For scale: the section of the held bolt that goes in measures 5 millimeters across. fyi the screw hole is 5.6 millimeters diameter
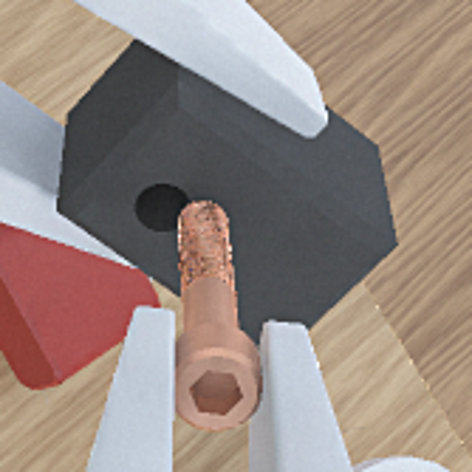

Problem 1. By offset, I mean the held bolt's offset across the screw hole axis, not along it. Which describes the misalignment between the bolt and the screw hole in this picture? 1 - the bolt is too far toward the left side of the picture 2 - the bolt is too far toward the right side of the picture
2

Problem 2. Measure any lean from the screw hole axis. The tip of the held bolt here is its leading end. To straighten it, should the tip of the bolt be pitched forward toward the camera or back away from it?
The tip should be pitched forward toward the camera.

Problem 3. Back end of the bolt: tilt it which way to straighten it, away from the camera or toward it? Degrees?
Away from the camera, 7°

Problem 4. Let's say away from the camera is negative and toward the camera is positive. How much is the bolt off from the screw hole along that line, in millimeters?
-0.7 mm

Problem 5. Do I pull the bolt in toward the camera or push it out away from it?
Pull it in toward the camera, 0.7 mm.

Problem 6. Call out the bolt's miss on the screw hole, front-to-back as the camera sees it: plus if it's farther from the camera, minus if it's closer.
+0.7 mm
